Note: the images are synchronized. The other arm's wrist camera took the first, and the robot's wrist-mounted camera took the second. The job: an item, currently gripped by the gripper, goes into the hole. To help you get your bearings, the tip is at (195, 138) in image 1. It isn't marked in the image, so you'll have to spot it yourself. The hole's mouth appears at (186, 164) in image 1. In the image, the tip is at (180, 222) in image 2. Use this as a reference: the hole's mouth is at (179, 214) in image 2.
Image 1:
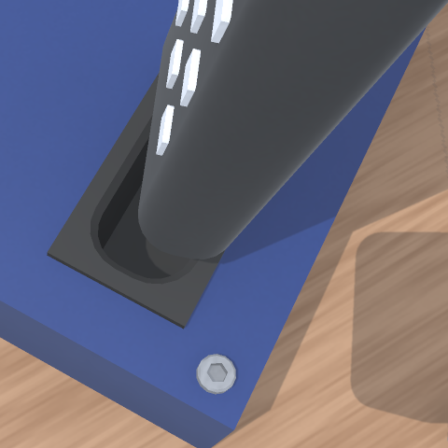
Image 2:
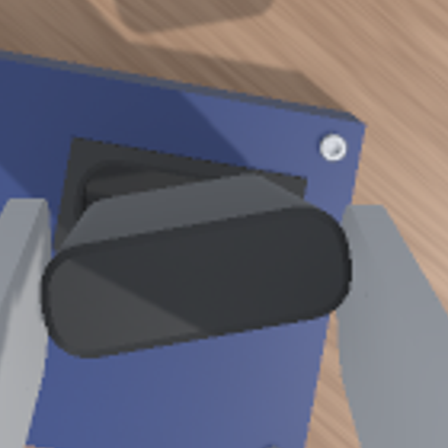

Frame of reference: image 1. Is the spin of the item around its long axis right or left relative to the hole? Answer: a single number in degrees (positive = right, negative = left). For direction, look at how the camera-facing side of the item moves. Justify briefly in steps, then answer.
Across its tip, its midline runs from (157, 130) to (233, 146)
Matched to the hole, that would run from (161, 118) to (229, 157)
So it's rolled about 20° right
Final answer: 20
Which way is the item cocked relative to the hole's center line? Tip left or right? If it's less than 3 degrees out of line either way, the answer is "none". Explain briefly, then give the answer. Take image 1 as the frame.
Tip at (195, 138)
30 mm back along its center line: (266, 14)
If it were straight, that would be at (239, 3)
The difference has a component of 28.6 px right
At about 9.29 px/mm, that's 28.6 / 9.29 = 3.1 mm
Its tail end leans asin(3.1 / 30) = 6° that way, so its tip points left
Final answer: left
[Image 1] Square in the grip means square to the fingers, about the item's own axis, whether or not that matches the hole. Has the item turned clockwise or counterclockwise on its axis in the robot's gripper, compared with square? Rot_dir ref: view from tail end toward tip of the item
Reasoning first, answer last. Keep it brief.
Across its tip, its midline runs from (157, 130) to (233, 146)
Square in the fingers, that would run from (159, 123) to (232, 152)
So it's rolled about 11° counterclockwise
Final answer: counterclockwise
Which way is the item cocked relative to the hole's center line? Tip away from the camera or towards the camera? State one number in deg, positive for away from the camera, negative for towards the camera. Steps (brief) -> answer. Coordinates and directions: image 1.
Tip at (195, 138)
30 mm back along its center line: (266, 14)
If it were straight, that would be at (239, 3)
The difference has a component of 1.4 px towards the camera
At about 7.46 px/mm, that's 1.4 / 7.46 = 0.2 mm
Its tail end leans asin(0.2 / 30) = 0° that way
Final answer: 0
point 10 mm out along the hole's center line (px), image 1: (197, 131)
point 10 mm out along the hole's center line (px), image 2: (180, 224)
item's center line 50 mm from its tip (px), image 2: (187, 247)
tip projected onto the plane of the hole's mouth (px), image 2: (180, 214)
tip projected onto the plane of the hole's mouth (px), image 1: (187, 164)
